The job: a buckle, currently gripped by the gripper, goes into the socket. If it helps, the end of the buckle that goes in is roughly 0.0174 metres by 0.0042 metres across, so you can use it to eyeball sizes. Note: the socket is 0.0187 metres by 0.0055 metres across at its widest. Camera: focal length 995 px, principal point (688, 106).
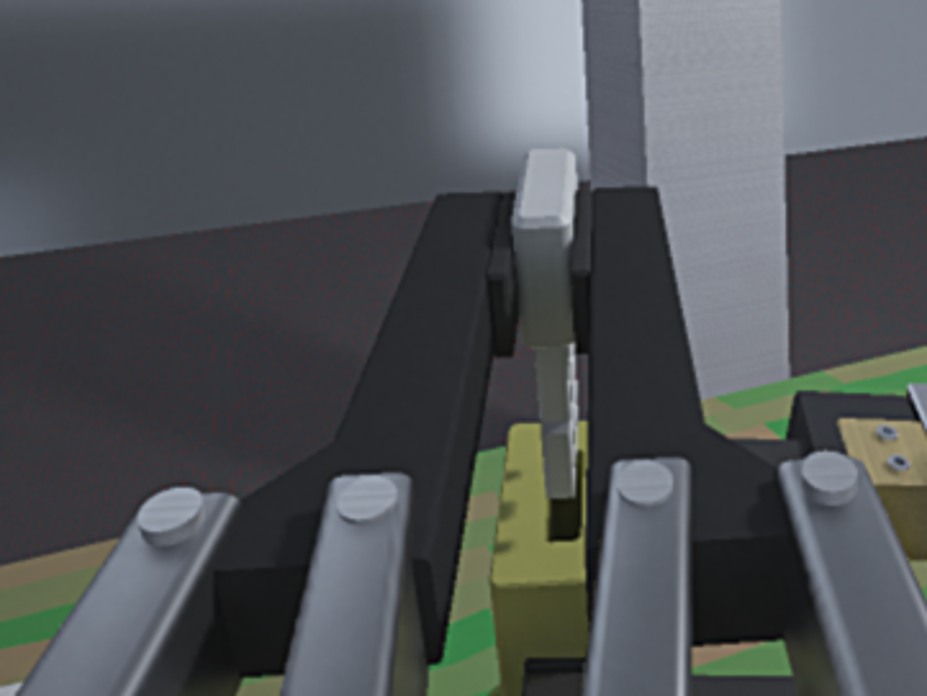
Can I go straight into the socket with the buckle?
Yes. It's lined up and straight, so guide it straight in.
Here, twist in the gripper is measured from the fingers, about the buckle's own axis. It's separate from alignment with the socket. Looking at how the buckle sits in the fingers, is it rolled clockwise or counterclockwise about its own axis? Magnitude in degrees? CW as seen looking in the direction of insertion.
0.0°
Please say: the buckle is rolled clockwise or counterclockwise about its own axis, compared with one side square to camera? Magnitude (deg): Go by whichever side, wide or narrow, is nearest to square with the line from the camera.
clockwise, 4.7°
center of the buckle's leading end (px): (562, 458)
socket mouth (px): (564, 493)
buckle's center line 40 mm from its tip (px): (547, 221)
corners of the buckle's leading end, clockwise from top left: (550, 423), (578, 422), (575, 497), (545, 498)
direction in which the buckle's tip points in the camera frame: [0.00, 0.92, 0.39]
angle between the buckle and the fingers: 90.0°
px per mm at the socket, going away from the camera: 4.9
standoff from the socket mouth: 6.6 mm
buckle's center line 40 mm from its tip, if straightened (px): (547, 221)
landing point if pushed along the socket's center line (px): (564, 493)
